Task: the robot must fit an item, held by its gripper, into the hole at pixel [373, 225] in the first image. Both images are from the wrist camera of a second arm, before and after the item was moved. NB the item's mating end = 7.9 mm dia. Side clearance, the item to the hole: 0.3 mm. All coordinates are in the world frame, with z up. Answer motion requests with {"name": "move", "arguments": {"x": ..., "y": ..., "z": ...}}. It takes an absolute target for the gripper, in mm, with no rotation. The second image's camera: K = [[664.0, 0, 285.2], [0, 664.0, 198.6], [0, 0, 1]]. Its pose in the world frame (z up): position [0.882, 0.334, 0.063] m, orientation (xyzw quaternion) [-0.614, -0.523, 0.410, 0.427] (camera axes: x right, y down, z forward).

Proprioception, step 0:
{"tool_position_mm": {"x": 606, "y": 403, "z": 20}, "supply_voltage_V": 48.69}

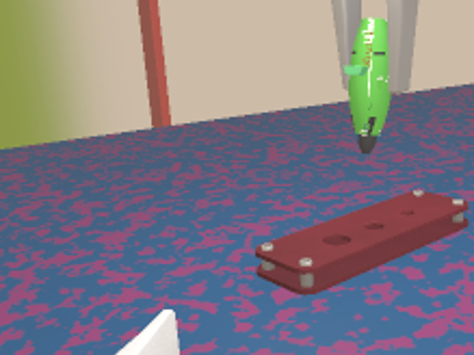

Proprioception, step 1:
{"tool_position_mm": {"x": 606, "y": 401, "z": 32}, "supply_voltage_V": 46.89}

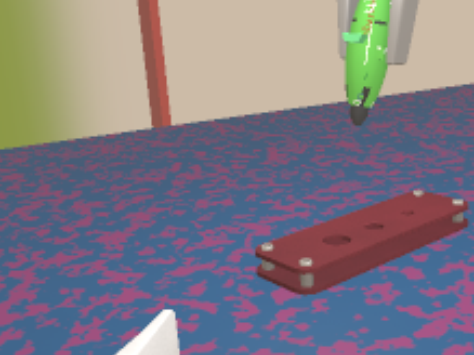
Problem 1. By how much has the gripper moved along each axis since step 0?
{"x": 0, "y": -2, "z": 12}

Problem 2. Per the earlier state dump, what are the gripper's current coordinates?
{"x": 606, "y": 401, "z": 32}

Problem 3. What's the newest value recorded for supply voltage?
46.89 V
